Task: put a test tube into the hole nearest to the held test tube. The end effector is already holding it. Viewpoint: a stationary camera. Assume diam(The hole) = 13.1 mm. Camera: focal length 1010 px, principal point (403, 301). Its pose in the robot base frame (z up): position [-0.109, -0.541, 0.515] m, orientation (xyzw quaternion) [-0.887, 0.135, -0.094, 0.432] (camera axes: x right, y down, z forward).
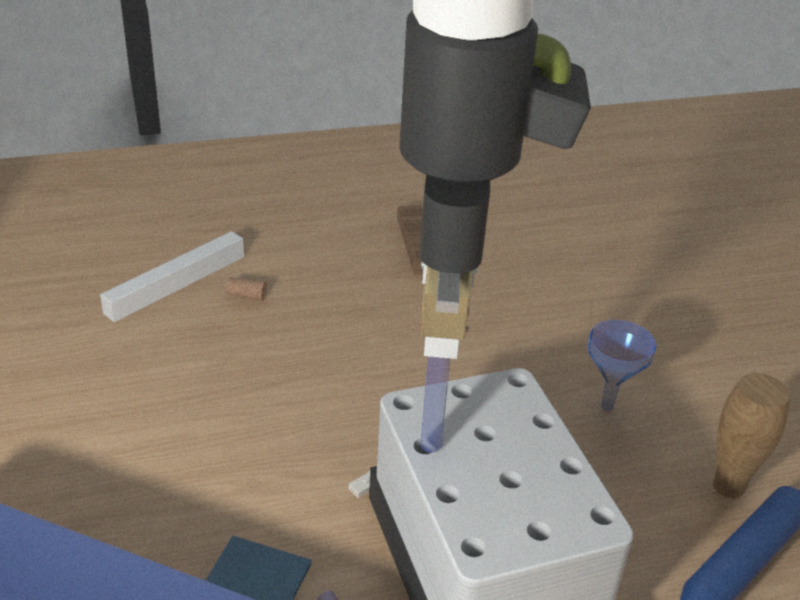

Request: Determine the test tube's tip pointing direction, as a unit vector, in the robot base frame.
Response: [0.00, 0.00, -1.00]

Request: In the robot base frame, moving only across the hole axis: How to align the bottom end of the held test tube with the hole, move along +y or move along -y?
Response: +y

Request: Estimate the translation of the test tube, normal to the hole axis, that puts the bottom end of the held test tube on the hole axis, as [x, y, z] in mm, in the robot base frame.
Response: [-3.2, 1.6, 0.0]

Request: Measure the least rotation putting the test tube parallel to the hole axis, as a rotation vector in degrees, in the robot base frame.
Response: [0, 0, 0]

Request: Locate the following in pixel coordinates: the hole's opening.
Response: (424, 446)

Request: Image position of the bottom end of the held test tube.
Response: (430, 445)

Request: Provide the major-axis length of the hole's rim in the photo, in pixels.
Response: 23

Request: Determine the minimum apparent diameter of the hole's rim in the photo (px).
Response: 16

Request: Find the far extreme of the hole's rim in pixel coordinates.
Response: (425, 438)

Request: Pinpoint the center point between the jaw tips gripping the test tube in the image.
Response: (441, 340)

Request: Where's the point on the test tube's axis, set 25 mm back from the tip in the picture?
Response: (433, 414)

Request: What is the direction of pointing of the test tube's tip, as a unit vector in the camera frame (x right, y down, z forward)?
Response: [-0.05, 0.79, 0.61]

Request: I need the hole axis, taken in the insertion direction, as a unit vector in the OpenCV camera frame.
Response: [-0.05, 0.79, 0.61]

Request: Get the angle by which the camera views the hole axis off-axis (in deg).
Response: 44

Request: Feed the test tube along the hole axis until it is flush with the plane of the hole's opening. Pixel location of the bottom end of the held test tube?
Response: (430, 447)

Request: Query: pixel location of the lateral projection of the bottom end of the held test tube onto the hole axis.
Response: (424, 444)

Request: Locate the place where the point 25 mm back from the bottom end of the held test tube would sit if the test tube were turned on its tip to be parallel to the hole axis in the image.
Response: (433, 414)
